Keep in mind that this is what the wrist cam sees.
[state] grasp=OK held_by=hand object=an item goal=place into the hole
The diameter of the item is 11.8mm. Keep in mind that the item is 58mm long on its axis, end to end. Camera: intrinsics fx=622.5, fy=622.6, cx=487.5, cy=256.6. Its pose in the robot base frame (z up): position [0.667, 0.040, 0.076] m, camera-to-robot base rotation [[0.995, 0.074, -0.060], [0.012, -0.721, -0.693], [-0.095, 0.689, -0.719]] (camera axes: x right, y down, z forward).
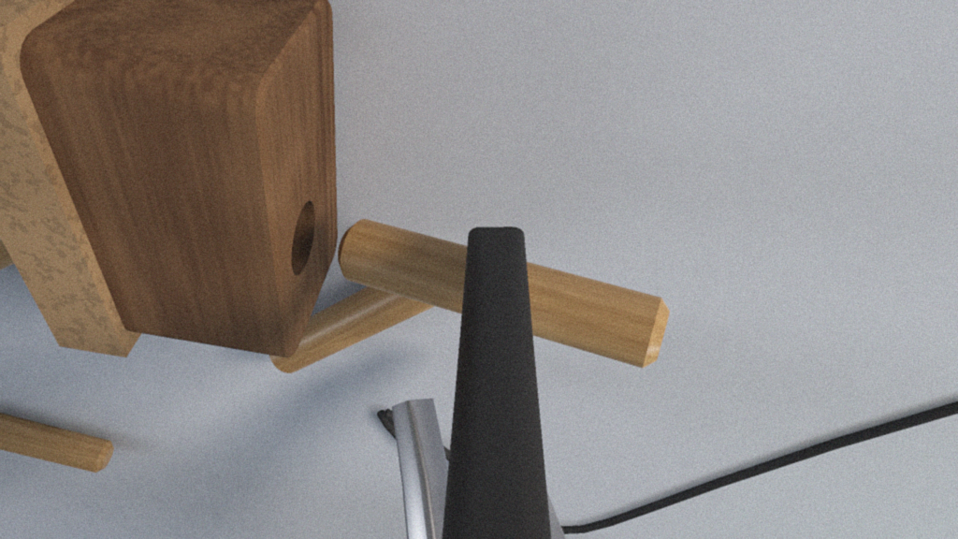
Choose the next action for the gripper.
Swing the item's back end 5 deg toward the top of the picture and 18 deg away from the viewer, pivoting on its tip. Then push it straight in.
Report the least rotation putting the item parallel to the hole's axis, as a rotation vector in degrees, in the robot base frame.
[2, 16, -9]
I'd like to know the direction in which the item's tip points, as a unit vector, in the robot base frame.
[-0.96, -0.02, -0.28]
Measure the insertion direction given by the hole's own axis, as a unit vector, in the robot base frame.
[-0.99, 0.14, 0.00]
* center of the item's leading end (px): [349, 247]
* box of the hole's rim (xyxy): [291, 200, 315, 275]
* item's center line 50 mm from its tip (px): [615, 322]
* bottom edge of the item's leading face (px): [344, 268]
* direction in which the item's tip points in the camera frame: [-0.93, -0.25, 0.28]
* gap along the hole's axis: 9 mm
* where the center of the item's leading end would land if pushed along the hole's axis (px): [303, 239]
